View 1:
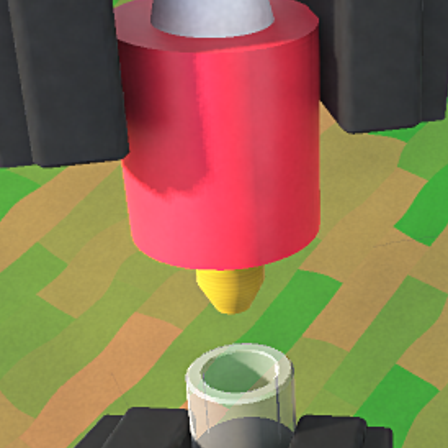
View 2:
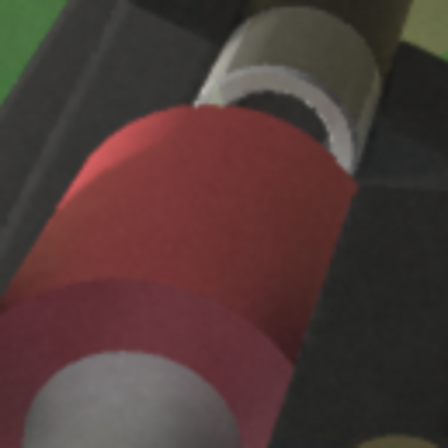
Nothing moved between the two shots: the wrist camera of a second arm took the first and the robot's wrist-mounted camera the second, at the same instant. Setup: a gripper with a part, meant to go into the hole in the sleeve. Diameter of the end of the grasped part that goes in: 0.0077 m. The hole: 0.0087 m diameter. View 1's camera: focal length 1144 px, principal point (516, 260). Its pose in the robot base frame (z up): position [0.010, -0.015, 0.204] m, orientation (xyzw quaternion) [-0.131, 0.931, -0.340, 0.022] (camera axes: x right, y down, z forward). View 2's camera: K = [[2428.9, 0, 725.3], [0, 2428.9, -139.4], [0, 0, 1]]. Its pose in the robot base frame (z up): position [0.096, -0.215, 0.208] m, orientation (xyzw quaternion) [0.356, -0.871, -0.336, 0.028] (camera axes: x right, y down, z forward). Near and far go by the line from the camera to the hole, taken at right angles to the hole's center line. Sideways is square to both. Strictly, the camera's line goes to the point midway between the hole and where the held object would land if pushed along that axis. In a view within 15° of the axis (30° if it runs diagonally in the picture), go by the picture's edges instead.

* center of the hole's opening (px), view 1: (240, 370)
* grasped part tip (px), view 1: (233, 305)
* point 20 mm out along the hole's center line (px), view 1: (229, 220)
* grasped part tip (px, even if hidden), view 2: (250, 175)
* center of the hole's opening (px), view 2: (271, 146)
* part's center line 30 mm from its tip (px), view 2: (150, 406)
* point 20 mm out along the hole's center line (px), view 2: (214, 279)
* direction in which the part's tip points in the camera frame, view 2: [0.01, -0.33, 0.94]
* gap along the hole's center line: 8.1 mm
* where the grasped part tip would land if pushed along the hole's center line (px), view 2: (272, 125)
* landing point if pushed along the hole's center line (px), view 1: (237, 363)

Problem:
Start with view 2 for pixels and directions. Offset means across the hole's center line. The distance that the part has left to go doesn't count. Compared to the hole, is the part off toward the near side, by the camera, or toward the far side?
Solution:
Toward the near side, 1.6 mm.

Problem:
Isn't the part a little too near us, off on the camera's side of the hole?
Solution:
Yes

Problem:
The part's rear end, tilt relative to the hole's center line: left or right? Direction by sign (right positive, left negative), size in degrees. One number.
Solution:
0
